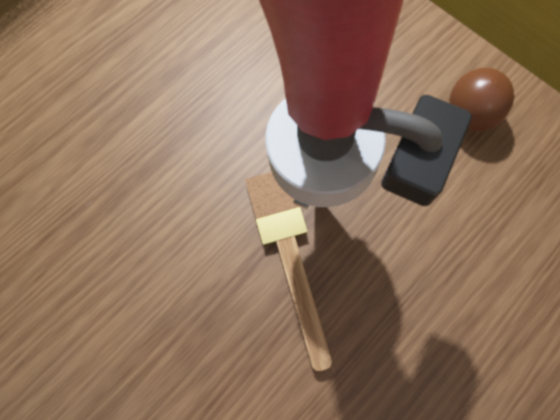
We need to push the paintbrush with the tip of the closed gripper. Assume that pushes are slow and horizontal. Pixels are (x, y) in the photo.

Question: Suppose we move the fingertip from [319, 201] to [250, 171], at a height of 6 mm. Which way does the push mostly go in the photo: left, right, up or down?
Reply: left

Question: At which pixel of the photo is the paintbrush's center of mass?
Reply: [287, 246]

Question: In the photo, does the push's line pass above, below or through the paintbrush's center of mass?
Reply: Above it

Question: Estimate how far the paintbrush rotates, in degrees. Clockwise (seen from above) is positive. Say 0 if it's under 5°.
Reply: -17
